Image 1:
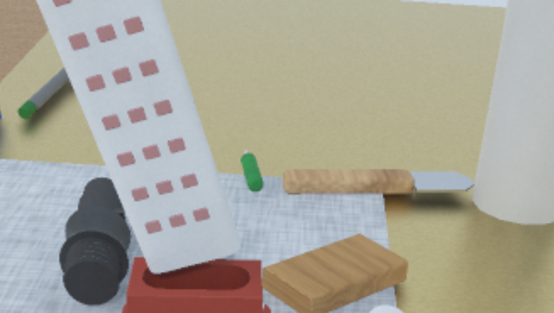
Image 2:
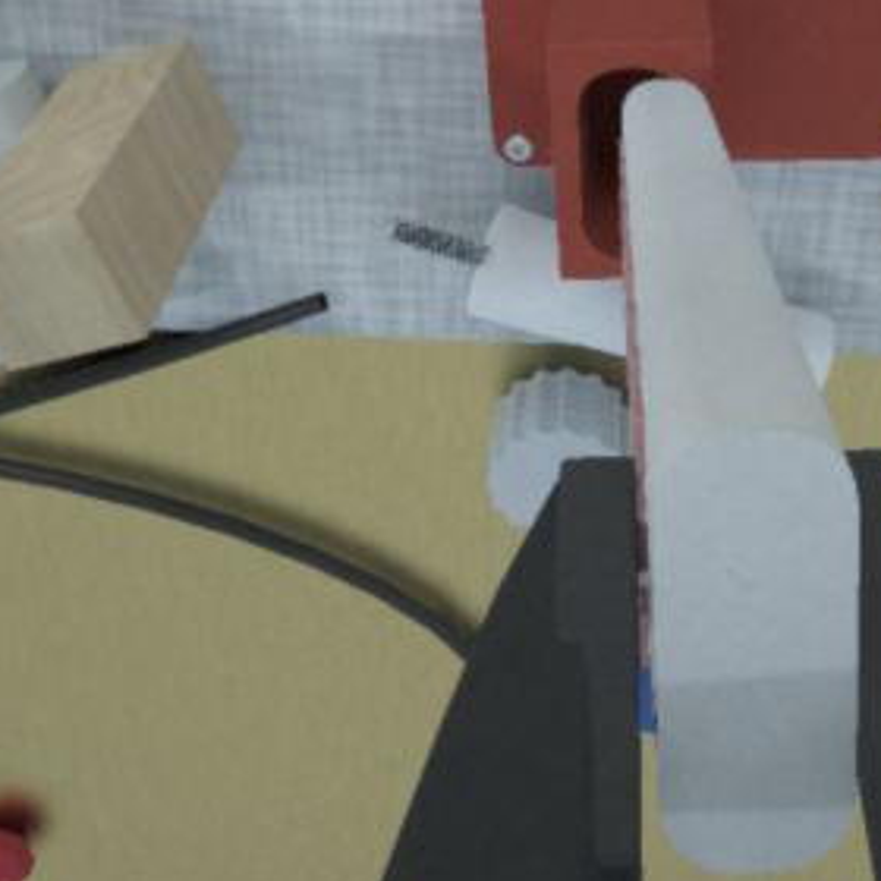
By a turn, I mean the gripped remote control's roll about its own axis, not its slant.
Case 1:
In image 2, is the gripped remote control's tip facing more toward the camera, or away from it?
Away
